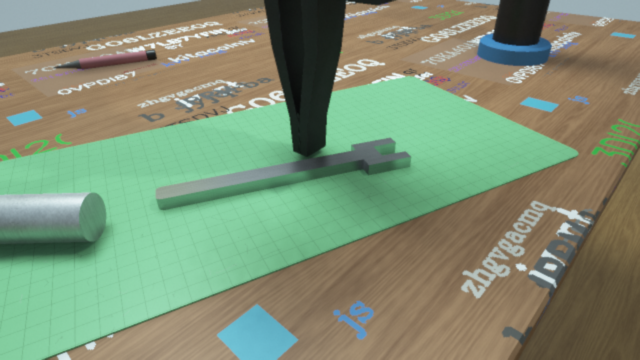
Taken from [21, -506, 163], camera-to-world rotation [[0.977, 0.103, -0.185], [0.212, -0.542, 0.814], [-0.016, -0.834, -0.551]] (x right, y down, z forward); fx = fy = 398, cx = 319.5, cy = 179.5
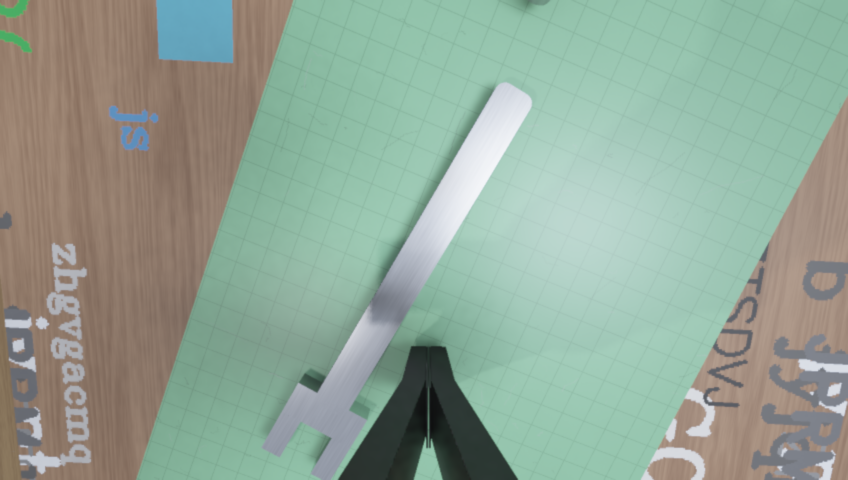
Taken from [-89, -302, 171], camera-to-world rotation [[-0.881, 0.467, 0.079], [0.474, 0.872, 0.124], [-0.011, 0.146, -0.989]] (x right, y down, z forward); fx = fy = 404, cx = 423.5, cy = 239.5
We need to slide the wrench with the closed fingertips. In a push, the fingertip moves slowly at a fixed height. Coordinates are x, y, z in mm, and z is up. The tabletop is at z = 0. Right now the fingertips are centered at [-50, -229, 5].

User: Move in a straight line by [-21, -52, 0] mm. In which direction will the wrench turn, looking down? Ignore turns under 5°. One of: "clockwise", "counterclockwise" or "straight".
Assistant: counterclockwise

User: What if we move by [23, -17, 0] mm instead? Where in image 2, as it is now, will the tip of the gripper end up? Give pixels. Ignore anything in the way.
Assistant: [363, 361]

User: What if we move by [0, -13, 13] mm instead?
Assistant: [412, 358]

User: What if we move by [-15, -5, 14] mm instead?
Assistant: [454, 359]
